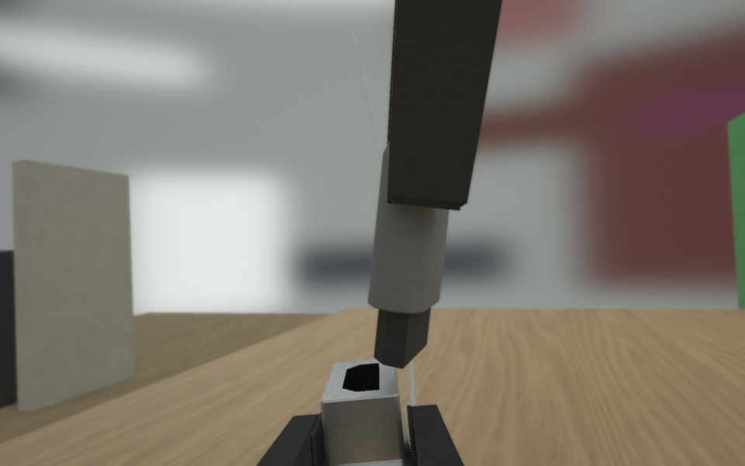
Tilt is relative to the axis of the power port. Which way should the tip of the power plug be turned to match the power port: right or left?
Right
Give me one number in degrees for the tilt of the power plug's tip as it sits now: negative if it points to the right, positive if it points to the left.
+11°
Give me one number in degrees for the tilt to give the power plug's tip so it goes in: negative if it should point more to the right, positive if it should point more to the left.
-11°
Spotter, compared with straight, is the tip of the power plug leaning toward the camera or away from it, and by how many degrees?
Away from the camera, 4°
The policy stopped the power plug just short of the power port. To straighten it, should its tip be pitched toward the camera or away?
Its tip should be pitched toward the camera.
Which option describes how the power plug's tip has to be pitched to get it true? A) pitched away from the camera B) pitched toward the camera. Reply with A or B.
B
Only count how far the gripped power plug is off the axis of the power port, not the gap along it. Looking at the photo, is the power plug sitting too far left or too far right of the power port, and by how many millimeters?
Too far right, 10.1 mm
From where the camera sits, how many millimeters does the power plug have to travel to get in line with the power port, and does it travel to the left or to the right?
10.1 mm, to the left
